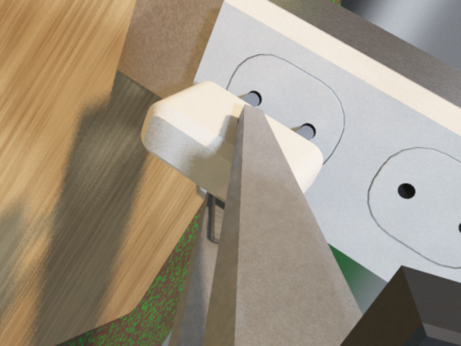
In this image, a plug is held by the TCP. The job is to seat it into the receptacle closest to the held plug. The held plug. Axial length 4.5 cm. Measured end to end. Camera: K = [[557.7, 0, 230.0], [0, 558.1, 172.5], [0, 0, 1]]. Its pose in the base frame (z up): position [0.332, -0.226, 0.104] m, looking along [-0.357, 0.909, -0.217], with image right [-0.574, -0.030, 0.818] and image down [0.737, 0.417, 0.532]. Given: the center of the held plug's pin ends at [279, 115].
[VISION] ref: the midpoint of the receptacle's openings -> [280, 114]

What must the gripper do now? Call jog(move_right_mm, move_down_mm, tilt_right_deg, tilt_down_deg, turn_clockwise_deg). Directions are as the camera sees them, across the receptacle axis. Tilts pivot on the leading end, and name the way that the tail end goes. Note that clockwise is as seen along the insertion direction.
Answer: jog(-0.1, 0.0, 0, 0, 0)
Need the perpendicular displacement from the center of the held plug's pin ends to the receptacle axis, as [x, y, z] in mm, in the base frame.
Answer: [0.0, 0.0, -0.1]
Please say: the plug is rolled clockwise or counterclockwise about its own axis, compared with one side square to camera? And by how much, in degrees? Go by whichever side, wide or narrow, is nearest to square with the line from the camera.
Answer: 26° counterclockwise
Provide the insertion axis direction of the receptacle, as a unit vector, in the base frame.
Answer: [-0.81, 0.58, 0.00]
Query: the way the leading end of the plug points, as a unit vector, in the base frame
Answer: [-0.81, 0.58, 0.00]
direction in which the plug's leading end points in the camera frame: [0.45, -0.35, 0.82]
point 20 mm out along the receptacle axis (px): [252, 134]
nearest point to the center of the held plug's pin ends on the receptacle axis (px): [279, 115]
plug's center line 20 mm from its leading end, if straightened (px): [251, 136]
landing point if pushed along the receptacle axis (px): [281, 114]
